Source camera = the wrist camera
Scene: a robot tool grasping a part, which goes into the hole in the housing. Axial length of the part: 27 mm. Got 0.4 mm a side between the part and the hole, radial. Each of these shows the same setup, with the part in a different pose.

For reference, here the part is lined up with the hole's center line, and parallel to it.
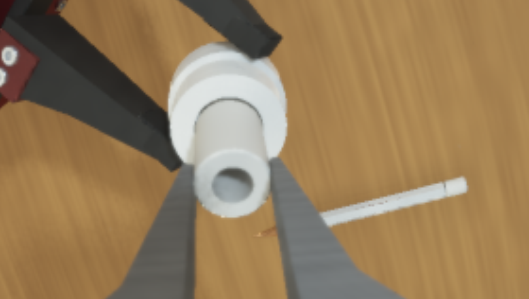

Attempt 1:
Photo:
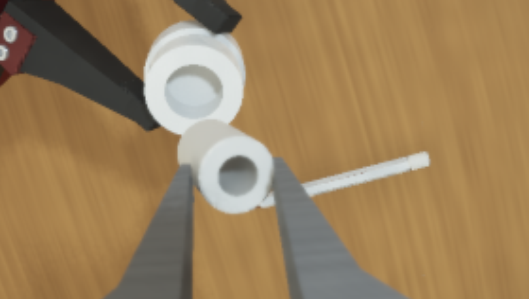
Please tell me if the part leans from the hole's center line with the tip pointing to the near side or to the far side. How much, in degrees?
far side, 17°
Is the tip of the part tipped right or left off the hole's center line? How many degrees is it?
left, 12°
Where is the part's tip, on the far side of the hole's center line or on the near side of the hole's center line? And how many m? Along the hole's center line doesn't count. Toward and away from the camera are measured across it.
far side, 0.0035 m

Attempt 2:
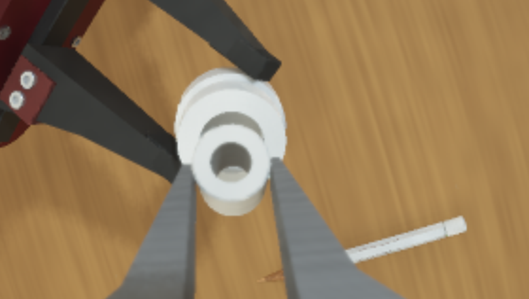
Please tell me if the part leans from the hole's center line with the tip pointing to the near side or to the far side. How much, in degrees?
far side, 33°
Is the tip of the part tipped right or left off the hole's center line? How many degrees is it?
0°
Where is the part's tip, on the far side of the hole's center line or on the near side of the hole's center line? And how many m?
far side, 0.0070 m

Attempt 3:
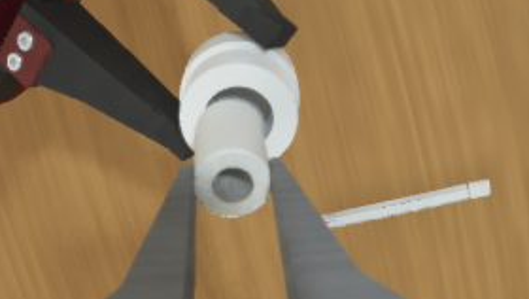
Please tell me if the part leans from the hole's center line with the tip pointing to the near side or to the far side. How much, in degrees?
0°
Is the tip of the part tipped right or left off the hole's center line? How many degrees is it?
left, 4°
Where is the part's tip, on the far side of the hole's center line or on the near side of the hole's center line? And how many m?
far side, 0.0033 m

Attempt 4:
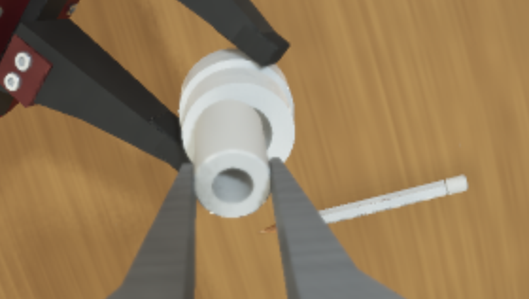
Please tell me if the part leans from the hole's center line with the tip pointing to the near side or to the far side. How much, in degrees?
0°
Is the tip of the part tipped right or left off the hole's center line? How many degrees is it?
0°
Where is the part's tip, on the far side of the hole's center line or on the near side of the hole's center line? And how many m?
near side, 0.0043 m

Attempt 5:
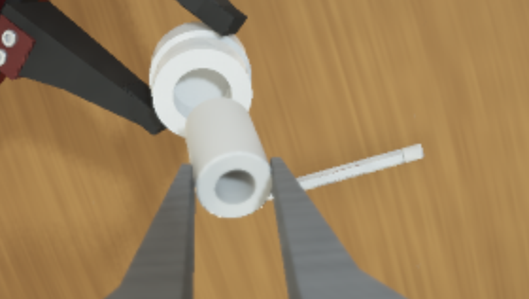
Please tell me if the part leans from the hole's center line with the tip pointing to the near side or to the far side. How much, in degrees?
near side, 2°
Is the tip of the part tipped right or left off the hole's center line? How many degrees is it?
left, 4°
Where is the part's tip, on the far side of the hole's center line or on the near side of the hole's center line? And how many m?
near side, 0.0036 m

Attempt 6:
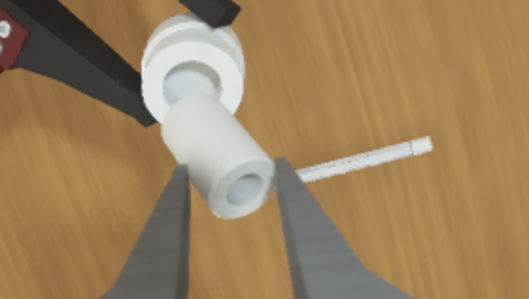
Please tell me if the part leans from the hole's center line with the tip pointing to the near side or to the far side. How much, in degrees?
near side, 8°
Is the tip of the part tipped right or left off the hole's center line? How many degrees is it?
left, 26°
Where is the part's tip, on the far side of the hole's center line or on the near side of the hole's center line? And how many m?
near side, 0.0046 m

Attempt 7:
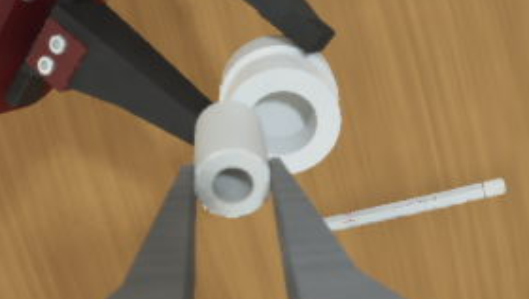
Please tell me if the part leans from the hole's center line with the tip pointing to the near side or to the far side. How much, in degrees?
0°
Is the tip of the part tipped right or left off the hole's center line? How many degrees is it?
left, 3°
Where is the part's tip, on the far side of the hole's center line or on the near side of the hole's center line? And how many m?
far side, 0.0011 m
